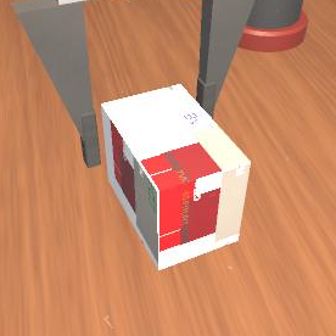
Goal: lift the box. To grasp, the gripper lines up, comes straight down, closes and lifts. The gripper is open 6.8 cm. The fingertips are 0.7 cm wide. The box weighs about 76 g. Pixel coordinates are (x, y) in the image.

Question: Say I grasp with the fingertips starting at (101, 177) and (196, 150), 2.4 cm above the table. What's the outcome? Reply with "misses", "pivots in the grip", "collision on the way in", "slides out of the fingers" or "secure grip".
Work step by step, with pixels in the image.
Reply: Way in: clear.
The fingers overlap it by 4.1 cm from their tips.
Width at the pads: 5.4 cm
Once gripped, the pads press on it head-on.
Weight: about 76 g
Center of mass: (169, 172), 2.2 cm horizontally from the middle of where it's gripped
The pads can hold that.
Answer: secure grip
